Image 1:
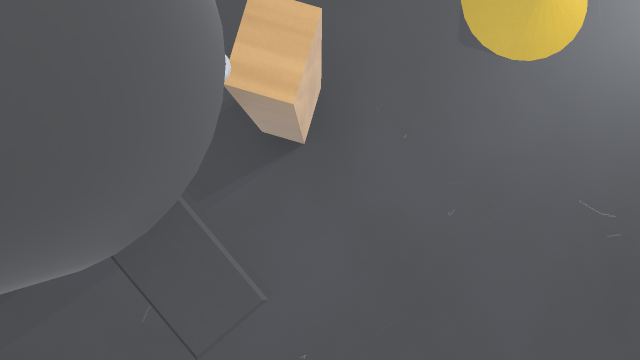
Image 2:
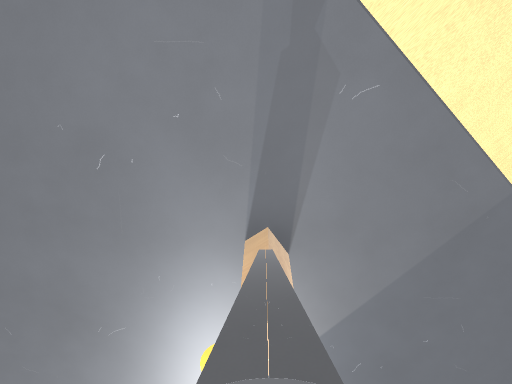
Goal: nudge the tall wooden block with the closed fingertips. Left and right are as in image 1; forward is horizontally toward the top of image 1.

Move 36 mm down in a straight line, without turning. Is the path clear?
Yes
